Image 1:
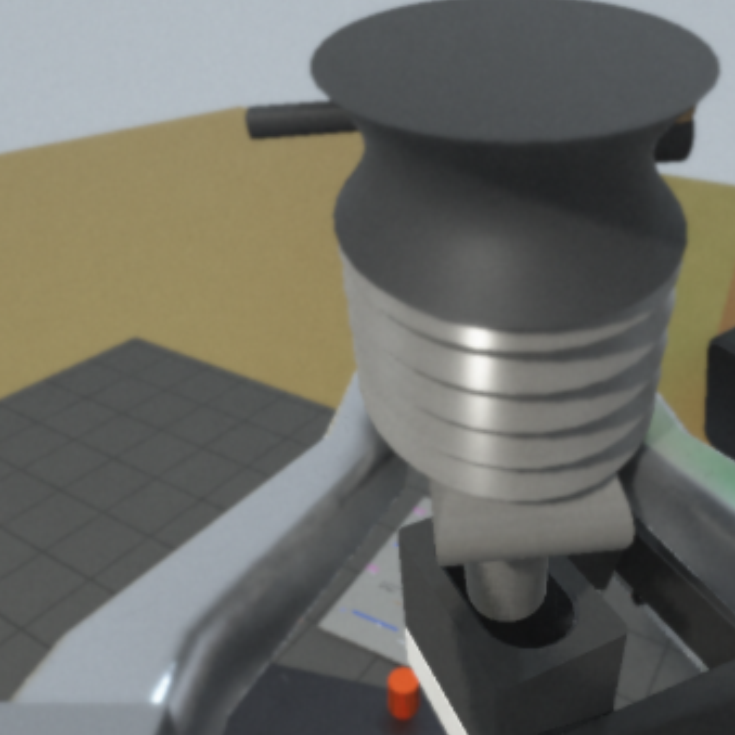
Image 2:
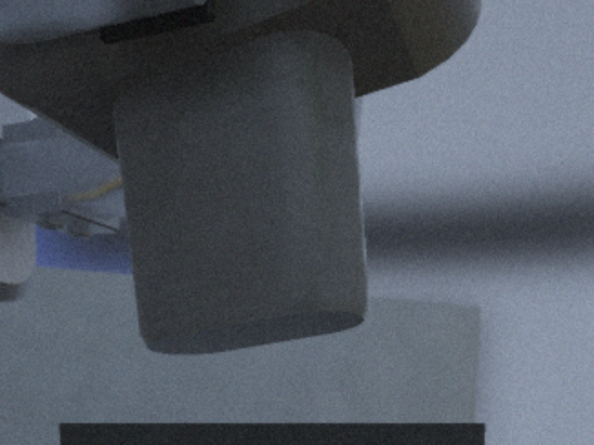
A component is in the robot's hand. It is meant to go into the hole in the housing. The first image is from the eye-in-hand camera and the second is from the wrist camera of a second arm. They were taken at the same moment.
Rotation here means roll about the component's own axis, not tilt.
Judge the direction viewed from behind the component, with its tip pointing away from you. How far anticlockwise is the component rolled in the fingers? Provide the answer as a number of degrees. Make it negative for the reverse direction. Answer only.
5

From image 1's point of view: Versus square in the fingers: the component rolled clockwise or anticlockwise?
anticlockwise
